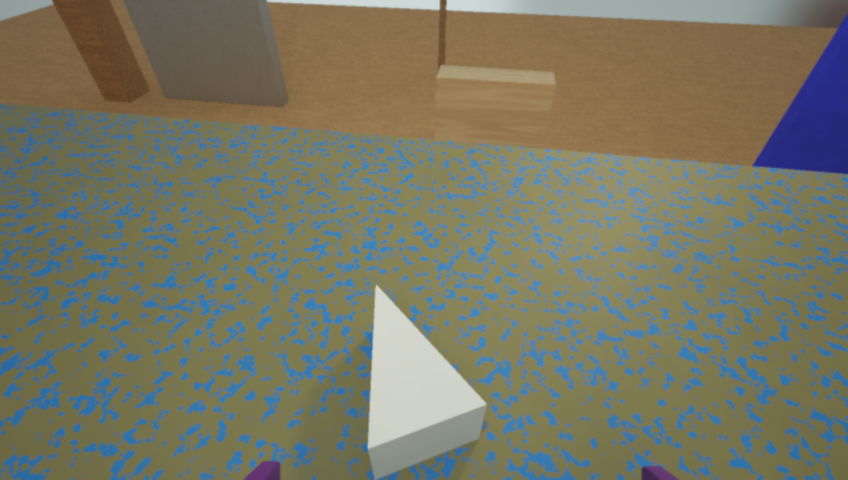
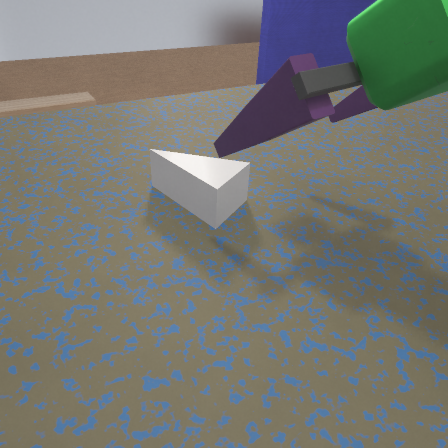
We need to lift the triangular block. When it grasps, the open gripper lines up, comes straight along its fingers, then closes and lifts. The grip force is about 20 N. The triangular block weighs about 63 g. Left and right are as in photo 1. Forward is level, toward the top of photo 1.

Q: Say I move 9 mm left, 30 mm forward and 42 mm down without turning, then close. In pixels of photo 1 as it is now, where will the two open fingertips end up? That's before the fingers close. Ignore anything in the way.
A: (301, 429) and (551, 432)

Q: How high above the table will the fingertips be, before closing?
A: 36 mm

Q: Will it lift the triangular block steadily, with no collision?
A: No

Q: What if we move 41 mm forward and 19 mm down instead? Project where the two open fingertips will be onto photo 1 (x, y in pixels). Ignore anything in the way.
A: (320, 374) and (580, 377)

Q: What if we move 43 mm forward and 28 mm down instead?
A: (324, 382) and (573, 384)
